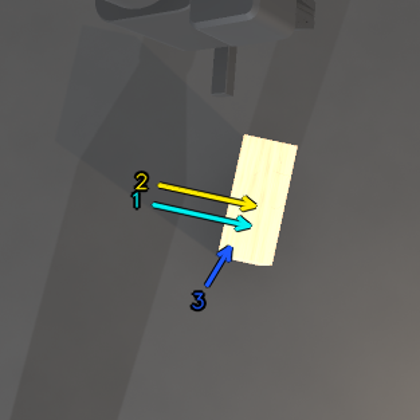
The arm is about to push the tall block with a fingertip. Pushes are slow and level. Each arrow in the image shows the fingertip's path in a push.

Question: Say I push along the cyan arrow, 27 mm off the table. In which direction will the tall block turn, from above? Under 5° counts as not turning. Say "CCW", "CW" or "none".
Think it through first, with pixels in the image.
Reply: The push goes from (154, 204) to (248, 225).
In the image, it goes mostly right.
The center of mass is at (253, 207). Projected to the push's height, it's at (250, 211).
The push's line passes below the center of mass.
Pushing right, below the center of mass, turns it counterclockwise.
Answer: CCW
